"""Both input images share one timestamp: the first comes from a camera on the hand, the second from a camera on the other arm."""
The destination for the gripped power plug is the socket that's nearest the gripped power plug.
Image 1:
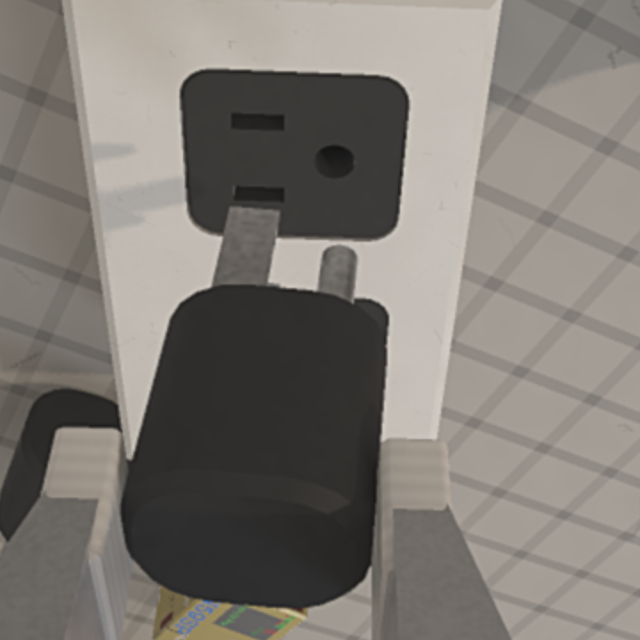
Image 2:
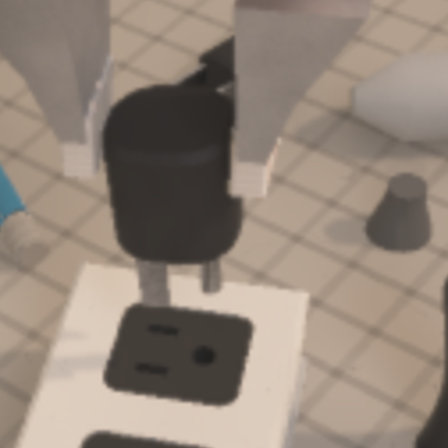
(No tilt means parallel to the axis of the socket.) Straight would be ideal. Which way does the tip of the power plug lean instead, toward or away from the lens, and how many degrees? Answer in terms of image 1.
Toward the lens, 2.0°
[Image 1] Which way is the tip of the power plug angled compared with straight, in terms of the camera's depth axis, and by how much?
Toward the camera, 2.0°
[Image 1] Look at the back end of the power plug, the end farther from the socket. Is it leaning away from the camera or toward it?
Away
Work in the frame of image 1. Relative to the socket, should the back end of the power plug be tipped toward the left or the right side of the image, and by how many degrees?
Toward the right side, 4.2 degrees
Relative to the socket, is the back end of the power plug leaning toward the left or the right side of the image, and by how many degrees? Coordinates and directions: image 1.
Toward the left side, 4.2 degrees
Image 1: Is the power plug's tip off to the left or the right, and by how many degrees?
The right, 4.2°
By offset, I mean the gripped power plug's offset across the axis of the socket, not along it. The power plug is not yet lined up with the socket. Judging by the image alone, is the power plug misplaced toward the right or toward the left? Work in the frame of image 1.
Toward the right
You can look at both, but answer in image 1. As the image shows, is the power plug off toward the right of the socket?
Yes
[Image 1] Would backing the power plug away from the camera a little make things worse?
No
